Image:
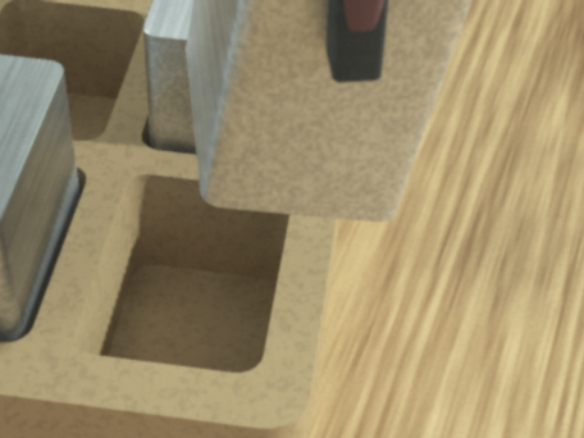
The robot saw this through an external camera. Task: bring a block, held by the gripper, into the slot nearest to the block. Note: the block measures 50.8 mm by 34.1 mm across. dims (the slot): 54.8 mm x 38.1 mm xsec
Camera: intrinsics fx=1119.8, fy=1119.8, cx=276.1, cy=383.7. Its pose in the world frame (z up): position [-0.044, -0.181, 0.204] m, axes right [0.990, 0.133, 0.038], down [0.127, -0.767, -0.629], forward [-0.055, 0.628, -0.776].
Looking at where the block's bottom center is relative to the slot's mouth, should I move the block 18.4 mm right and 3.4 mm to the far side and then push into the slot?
Not yet. That move goes the wrong way. Tilt the block's tail end 9.6° left and 3.8° to the near side, pivoting on its bottom. Roll it 13.6° clockwise, as seen from its tail end. Shift the block 18.4 mm left and 3.4 mm to the far side. Then guide it straight in.
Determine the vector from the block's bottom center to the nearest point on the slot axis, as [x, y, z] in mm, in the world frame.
[-18.7, 0.6, 0.0]
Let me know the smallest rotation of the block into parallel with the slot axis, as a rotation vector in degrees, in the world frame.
[5, -9, 0]
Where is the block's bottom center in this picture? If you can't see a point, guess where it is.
(284, 127)
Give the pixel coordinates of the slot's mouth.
(189, 266)
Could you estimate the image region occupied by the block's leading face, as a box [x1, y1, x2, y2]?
[184, 40, 397, 225]
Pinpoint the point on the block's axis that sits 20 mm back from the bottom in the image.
(308, 29)
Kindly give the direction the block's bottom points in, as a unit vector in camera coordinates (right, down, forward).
[-0.20, 0.67, 0.72]
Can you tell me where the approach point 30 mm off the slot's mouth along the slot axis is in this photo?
(185, 154)
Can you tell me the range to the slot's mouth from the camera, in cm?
23.9 cm
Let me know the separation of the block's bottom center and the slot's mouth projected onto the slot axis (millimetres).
39.5 mm
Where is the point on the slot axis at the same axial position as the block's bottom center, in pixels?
(184, 113)
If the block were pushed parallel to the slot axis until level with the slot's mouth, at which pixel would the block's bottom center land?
(276, 278)
